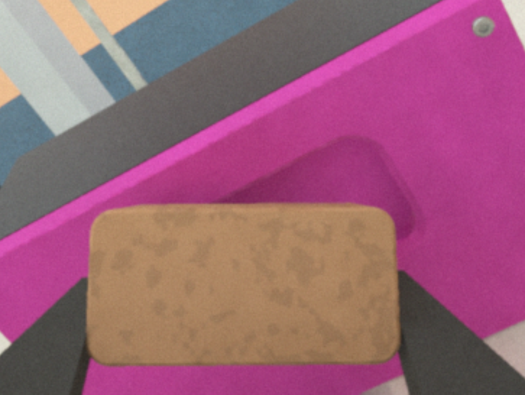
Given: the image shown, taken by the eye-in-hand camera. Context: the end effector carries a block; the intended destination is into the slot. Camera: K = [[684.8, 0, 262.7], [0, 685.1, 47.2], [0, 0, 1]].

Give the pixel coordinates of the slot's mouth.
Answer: (281,244)

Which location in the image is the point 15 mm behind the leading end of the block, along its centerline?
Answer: (245,274)

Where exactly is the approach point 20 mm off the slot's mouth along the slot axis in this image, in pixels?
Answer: (287,310)

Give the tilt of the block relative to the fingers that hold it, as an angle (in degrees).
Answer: 34

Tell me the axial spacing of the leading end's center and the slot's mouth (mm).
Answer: 10

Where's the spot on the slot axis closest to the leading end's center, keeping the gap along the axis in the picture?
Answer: (284,276)

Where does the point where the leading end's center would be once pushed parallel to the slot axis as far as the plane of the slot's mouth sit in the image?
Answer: (246,233)

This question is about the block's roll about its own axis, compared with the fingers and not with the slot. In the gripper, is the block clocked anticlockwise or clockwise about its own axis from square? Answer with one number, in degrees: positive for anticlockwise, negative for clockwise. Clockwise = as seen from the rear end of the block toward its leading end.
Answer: -1

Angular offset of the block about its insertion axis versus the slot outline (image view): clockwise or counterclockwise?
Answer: clockwise

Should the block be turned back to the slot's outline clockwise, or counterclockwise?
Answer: counterclockwise

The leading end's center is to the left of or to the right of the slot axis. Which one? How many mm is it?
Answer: 8 mm left

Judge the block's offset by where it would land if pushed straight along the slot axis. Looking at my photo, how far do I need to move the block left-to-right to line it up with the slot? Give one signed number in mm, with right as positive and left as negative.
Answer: +8 mm

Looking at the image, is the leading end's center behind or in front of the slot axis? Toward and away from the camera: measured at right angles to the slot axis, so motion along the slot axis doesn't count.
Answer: in front

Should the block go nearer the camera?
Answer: No

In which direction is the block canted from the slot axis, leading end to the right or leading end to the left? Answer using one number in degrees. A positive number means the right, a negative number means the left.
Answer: 0

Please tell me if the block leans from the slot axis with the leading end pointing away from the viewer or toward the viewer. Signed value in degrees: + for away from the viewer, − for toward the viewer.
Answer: 34

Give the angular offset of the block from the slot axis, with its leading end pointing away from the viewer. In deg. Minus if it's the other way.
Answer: 34
